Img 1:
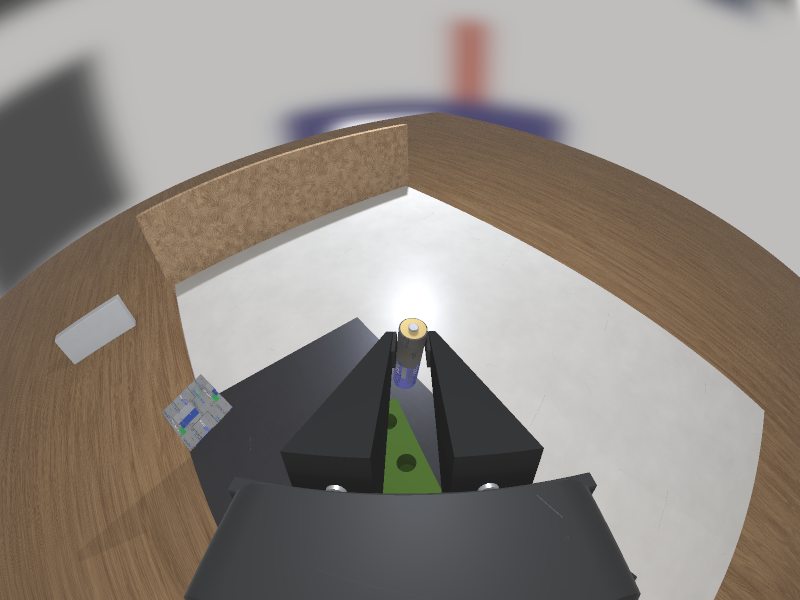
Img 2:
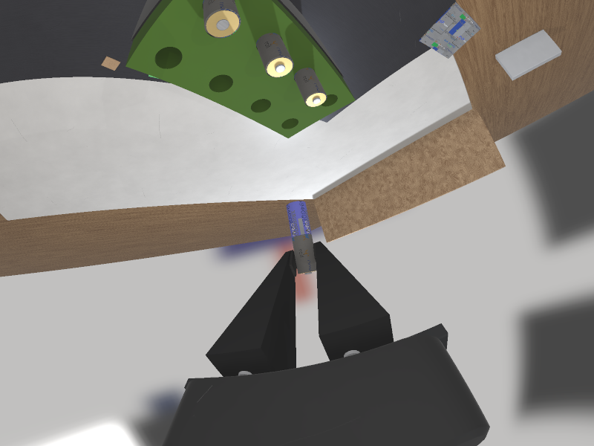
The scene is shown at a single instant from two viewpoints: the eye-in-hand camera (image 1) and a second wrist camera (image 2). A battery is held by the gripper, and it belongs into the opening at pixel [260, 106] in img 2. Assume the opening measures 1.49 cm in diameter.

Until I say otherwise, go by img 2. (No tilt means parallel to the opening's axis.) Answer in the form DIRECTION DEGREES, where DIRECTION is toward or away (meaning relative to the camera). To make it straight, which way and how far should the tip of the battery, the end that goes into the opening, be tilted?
toward 2
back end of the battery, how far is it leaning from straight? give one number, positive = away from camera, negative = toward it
-2°
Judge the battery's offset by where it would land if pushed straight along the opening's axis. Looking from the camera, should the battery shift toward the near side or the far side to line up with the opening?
Near side
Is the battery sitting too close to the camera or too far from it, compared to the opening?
Too far
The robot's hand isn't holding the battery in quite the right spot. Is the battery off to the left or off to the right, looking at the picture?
It's off to the right.
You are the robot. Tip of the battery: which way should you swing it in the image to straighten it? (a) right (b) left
b
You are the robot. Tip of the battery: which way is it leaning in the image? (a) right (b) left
a
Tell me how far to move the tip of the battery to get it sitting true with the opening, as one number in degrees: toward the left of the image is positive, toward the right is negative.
7°
